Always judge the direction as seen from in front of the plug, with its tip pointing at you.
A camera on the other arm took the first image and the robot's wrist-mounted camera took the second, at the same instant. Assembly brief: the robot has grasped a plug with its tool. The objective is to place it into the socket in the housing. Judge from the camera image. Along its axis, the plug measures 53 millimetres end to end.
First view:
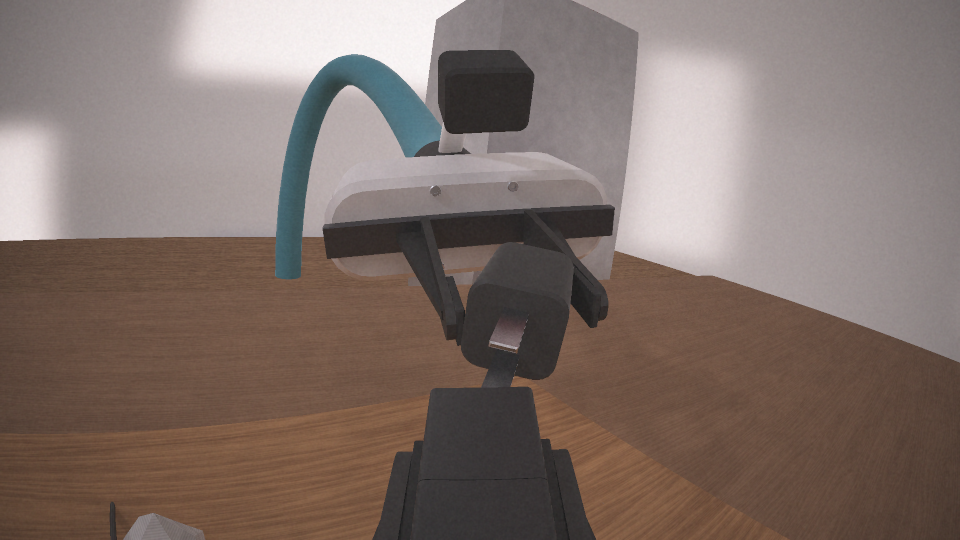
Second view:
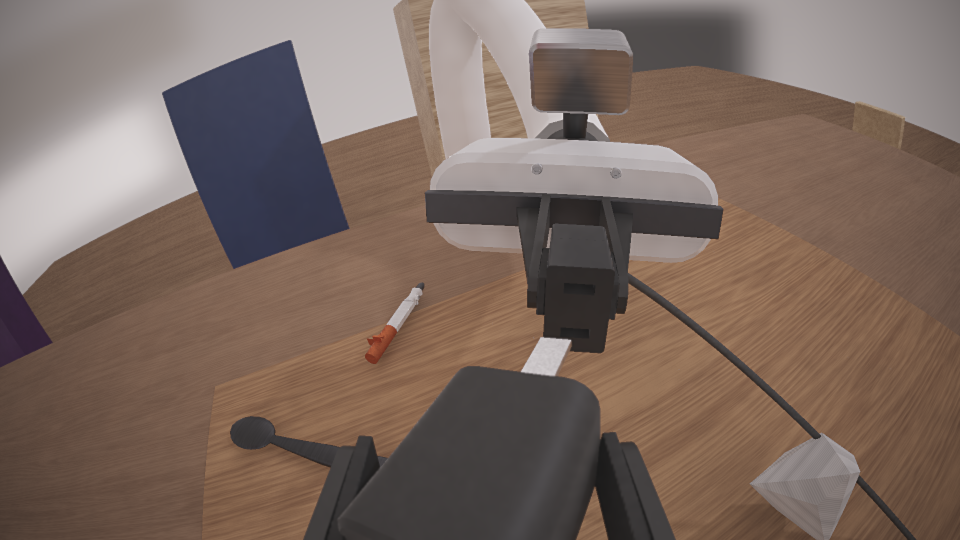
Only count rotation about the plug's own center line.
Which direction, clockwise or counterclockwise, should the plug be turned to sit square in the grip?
Counterclockwise
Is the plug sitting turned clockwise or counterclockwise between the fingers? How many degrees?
Clockwise, 9.8 degrees
